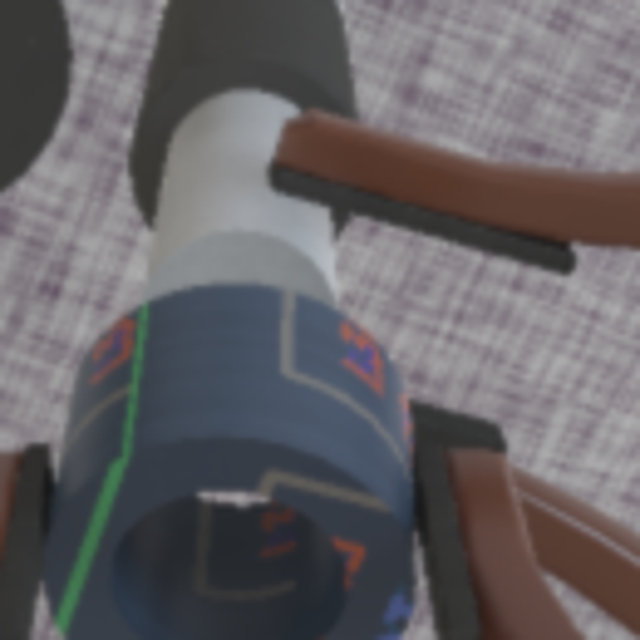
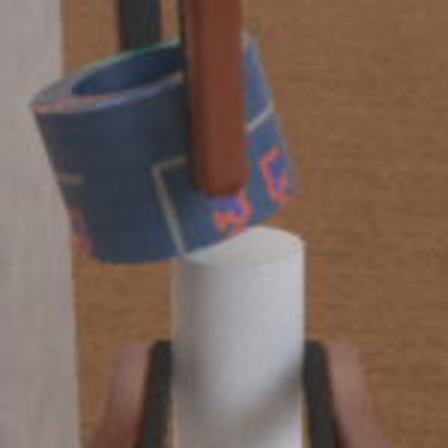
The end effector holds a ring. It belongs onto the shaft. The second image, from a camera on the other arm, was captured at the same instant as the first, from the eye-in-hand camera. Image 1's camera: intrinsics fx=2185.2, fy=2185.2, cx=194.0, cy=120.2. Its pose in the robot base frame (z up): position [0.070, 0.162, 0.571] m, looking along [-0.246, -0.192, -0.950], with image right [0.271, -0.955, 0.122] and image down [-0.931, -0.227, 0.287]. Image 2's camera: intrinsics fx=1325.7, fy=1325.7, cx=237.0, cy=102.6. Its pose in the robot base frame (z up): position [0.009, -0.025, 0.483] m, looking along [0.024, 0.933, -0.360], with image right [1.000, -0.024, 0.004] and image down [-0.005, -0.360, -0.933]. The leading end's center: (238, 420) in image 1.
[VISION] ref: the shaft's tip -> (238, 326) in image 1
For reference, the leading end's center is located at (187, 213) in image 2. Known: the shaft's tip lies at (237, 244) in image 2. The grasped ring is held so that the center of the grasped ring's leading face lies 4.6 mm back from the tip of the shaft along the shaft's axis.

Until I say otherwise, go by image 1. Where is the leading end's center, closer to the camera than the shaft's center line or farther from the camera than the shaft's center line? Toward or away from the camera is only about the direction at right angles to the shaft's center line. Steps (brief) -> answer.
Image 1: leading end at (238, 420), shaft at (238, 326)
Image 2: leading end at (187, 213), shaft at (237, 244)
Let g be the gap along the axis, d the offset away from image 1's camera, and s the offset to the right in image 1
s ≈ 0.3 mm
In image 1 it looks 7.5 mm out along the axis: 0.34 g + 0.94 d = 7.5
In image 2 it looks 3.7 mm out along the axis: 0.95 g - 0.08 d - 0.3 s = 3.7
Solving: g = 4.5 mm, d = 6.3 mm
So: farther
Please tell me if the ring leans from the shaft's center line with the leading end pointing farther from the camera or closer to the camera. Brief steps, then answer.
Leading end at (238, 420)
10 mm back along its center line: (233, 503)
If it were straight, that would be at (236, 470)
The difference has a component of 35.4 px farther from the camera
At about 12.28 px/mm, that's 35.4 / 12.28 = 2.9 mm
Its rear end leans asin(2.9 / 10) = 17° that way, so its leading end points closer to the camera
So: closer
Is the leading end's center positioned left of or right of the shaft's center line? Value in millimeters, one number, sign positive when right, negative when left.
0.3
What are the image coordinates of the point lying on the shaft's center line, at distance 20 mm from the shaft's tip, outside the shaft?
(234, 419)
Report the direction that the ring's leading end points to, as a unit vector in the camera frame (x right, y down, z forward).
[0.06, -0.51, 0.86]
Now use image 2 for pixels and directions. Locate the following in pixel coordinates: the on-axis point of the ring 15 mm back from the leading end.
(150, 98)
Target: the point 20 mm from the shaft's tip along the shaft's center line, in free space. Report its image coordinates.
(237, 85)
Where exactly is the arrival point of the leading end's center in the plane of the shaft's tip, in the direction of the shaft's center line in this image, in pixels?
(188, 249)
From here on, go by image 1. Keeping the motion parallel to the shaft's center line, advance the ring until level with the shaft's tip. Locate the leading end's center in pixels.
(239, 399)
